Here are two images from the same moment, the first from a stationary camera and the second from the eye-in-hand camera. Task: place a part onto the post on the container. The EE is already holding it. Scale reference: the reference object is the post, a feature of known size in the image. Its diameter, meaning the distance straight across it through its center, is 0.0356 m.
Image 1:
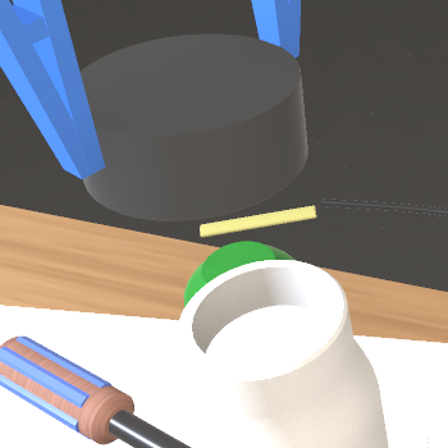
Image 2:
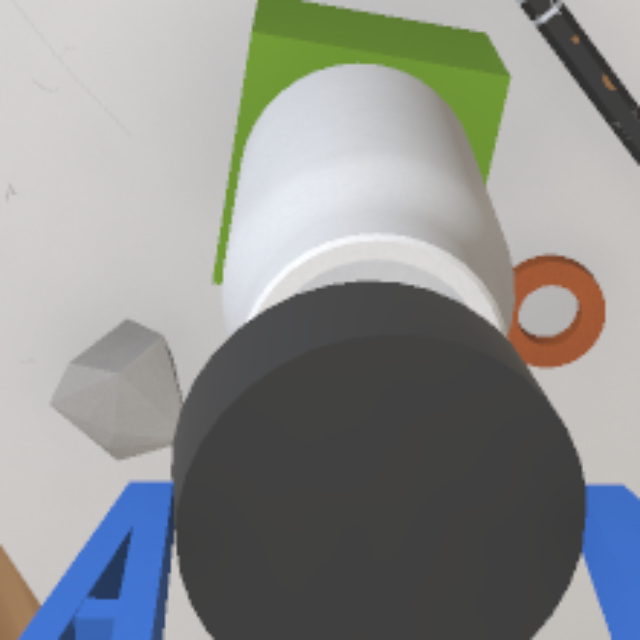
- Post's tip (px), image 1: (262, 313)
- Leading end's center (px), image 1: (198, 160)
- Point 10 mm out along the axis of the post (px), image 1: (253, 278)
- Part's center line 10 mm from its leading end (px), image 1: (190, 113)
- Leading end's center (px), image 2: (360, 462)
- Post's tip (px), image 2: (374, 367)
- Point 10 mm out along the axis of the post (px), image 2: (376, 395)
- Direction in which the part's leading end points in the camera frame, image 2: [-0.07, -0.43, 0.90]
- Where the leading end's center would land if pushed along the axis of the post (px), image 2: (352, 336)
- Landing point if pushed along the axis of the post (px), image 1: (238, 314)
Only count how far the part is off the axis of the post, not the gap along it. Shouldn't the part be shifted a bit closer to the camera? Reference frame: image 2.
No
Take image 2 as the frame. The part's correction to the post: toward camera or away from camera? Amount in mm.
Away from camera, 5 mm.
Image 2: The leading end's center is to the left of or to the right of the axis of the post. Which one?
Left
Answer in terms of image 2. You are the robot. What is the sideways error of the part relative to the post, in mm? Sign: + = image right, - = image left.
-3 mm
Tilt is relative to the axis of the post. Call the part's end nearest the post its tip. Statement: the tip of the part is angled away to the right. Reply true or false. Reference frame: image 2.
false
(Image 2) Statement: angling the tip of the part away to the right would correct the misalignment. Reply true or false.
true
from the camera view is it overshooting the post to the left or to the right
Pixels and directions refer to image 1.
to the left
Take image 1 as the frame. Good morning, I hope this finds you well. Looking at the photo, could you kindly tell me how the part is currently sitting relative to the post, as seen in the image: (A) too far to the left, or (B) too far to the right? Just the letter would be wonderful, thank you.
A
